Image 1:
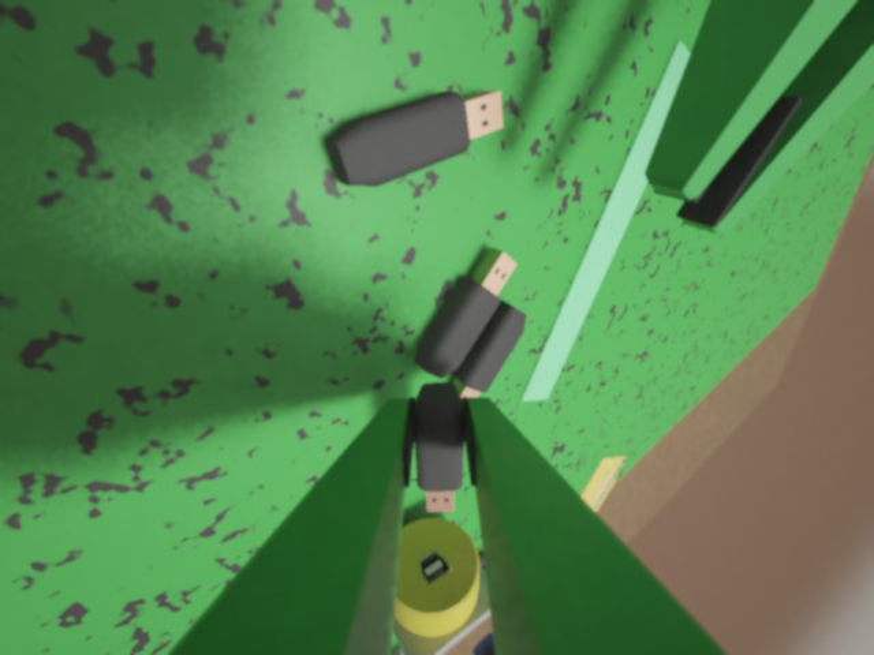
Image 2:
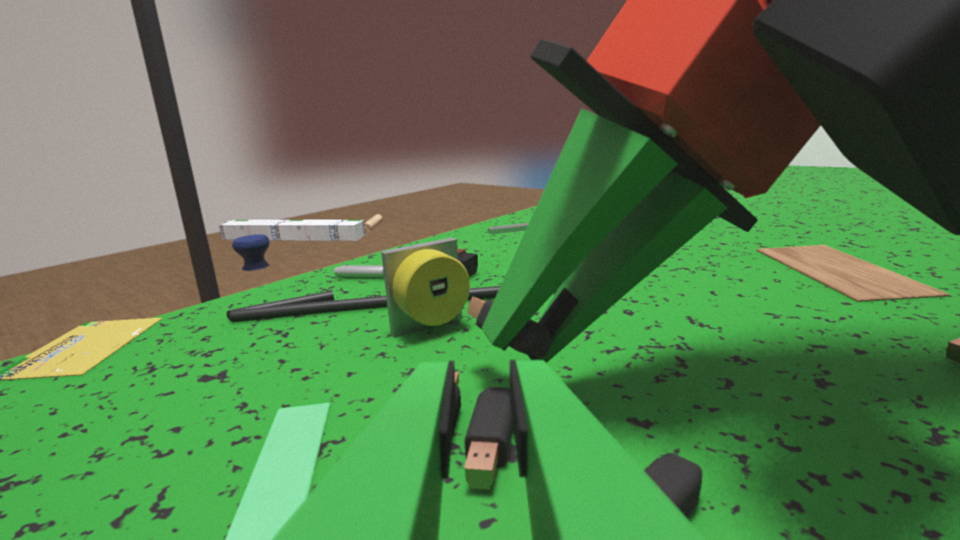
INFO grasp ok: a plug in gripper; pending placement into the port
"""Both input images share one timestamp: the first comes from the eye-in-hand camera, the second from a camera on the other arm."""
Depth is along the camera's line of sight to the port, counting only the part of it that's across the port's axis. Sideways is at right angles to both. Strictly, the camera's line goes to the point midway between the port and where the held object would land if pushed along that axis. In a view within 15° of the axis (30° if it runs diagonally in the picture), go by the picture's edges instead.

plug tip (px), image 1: [440, 501]
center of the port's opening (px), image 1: [433, 566]
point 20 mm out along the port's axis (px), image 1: [432, 533]
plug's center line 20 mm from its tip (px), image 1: [439, 456]
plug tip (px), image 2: [475, 307]
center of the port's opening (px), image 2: [439, 287]
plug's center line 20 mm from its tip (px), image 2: [503, 322]
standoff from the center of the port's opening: 37.3 mm
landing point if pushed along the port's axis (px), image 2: [435, 284]
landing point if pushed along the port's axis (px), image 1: [441, 568]
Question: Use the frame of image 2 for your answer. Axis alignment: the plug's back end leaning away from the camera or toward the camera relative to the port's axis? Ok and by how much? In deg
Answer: 0.0 deg
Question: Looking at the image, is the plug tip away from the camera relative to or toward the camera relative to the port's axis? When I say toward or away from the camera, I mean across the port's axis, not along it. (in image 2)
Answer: toward
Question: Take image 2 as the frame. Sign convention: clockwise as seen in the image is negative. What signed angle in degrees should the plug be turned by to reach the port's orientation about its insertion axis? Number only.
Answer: 33.2
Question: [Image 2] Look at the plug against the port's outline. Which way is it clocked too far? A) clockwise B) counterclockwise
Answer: A
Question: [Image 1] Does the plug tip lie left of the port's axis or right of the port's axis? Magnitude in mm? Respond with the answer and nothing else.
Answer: 2.8 mm right
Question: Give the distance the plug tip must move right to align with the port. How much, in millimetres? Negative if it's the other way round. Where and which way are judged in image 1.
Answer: -2.8
